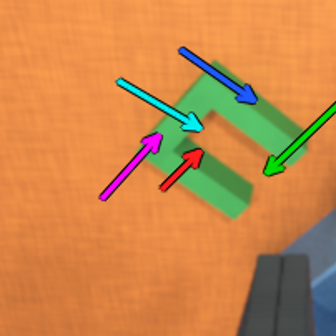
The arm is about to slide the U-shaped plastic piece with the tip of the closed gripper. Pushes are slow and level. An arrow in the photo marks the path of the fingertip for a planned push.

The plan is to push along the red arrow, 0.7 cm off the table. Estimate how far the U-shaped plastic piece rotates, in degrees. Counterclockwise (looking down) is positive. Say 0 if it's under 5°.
0
